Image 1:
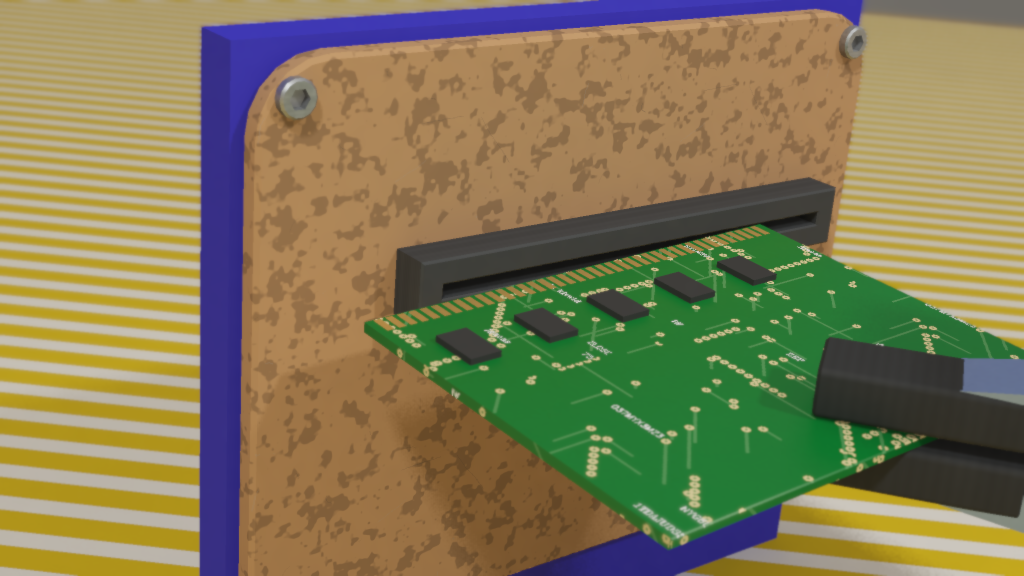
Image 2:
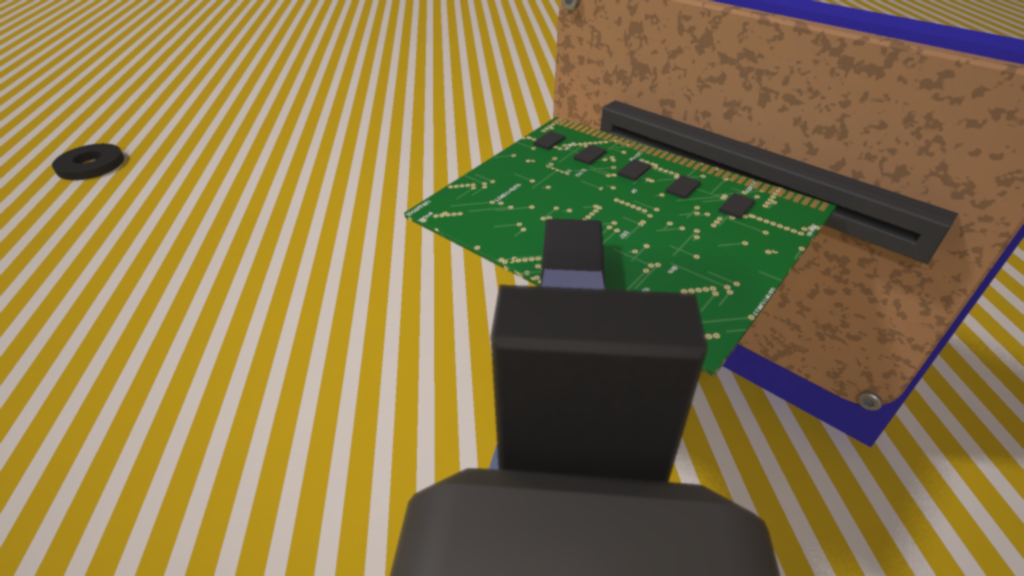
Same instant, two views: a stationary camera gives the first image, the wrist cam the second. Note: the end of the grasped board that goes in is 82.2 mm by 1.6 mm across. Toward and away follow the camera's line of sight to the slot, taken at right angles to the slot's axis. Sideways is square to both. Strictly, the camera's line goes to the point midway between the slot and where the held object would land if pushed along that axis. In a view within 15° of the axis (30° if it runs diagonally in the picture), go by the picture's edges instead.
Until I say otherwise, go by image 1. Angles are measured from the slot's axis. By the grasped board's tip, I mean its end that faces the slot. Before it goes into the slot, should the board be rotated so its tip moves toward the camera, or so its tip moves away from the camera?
It should be rotated so its tip moves away from the camera.
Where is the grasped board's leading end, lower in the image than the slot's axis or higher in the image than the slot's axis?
Lower
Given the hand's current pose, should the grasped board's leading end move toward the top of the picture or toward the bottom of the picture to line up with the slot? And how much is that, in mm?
Up, 7.8 mm
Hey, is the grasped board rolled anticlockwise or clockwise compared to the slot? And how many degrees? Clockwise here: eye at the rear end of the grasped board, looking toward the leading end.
Anticlockwise, 1 degree
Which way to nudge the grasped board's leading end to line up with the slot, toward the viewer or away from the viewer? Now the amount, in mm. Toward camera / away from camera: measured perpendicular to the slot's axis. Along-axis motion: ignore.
Away, 15.6 mm
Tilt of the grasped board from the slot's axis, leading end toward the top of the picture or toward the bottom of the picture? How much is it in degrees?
Up, 2 degrees
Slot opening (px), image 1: [648, 251]
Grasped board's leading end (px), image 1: [580, 272]
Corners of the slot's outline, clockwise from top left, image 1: [450, 283], [814, 213], [812, 225], [449, 298]
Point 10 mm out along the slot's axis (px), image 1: [689, 271]
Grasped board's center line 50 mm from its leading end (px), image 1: [820, 408]
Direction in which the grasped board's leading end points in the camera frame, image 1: [-0.62, -0.38, 0.69]
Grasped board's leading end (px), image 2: [677, 157]
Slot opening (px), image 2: [743, 176]
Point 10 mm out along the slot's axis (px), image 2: [725, 191]
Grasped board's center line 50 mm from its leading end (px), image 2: [569, 250]
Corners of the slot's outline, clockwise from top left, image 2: [615, 125], [914, 232], [909, 241], [614, 133]
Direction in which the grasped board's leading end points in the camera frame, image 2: [0.64, -0.54, 0.54]
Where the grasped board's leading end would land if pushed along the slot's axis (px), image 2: [683, 153]
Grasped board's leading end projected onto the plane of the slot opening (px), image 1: [567, 265]
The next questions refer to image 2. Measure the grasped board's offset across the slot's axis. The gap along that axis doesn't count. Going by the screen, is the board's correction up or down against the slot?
The correction is down on the screen.
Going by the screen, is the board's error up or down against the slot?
The error is up on the screen.
